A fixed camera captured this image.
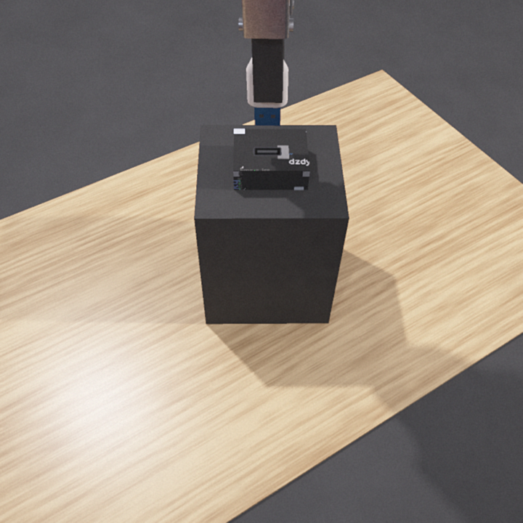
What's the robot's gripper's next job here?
Roll the grasped object 4° counterclockwise, as seen from its top. Then push it straight in.
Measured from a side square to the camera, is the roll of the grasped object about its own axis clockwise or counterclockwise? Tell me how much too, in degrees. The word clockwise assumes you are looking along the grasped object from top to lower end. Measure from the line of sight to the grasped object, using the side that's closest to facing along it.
Clockwise, 3°
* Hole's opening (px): (267, 151)
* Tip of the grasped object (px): (267, 122)
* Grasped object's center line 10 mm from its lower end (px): (267, 105)
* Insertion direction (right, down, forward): [-0.01, 0.61, 0.79]
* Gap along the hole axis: 17.7 mm
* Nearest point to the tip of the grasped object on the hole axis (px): (268, 122)
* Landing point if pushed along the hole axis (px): (266, 151)
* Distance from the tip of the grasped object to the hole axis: 0.3 mm
